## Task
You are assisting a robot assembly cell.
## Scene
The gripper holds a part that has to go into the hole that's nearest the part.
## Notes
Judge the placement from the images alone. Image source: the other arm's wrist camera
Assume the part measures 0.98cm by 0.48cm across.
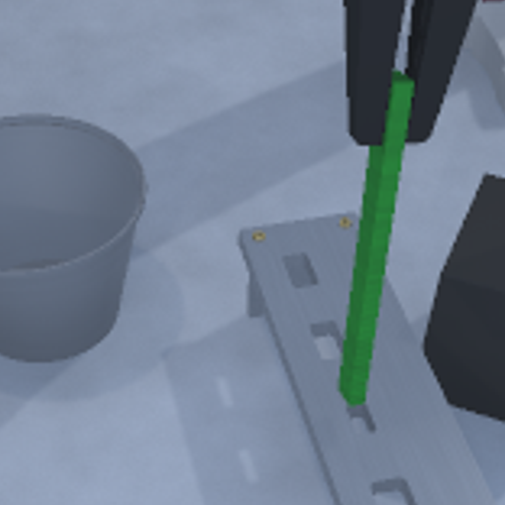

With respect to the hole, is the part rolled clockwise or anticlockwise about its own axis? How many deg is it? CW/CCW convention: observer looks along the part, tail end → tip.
Unclear from this view: somewhere between 21° clockwise and 9° anticlockwise. A closer look or another angle would help.
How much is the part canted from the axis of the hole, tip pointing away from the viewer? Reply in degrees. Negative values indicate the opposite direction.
-17
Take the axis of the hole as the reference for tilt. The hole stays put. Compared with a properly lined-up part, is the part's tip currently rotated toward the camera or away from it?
The tip is rotated 17° toward the camera.
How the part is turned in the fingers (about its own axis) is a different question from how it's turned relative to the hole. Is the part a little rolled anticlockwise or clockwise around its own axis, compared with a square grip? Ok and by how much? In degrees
Unclear from this view: somewhere between 10° clockwise and 20° anticlockwise. I'd look again from closer, or from another side.
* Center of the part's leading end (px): [351, 396]
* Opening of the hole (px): [361, 418]
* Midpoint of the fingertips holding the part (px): [388, 141]
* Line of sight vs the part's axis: 59°
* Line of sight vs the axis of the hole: 41°
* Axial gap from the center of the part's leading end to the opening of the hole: 8.9 mm
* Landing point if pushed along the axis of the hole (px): [347, 416]
